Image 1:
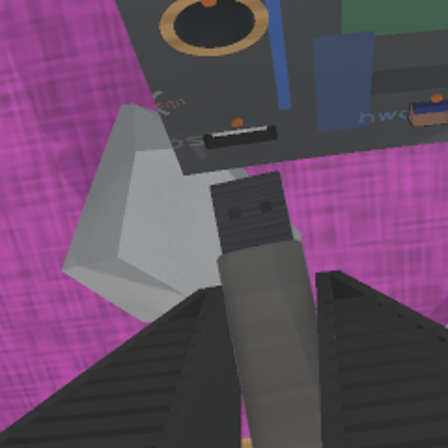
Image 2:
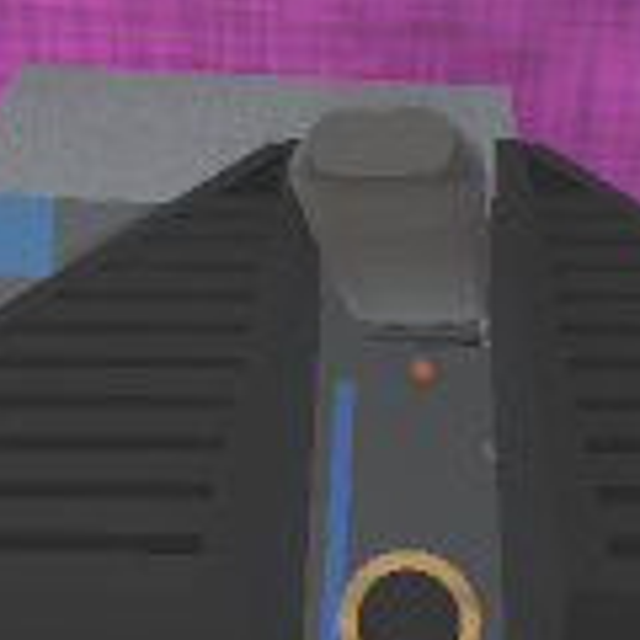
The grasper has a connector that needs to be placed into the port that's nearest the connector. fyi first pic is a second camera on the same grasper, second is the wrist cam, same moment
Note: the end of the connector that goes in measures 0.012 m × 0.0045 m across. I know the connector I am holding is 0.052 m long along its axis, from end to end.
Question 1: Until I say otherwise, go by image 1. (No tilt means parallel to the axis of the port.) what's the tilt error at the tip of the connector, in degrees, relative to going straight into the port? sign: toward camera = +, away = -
+12°

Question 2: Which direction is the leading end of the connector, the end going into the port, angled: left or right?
left
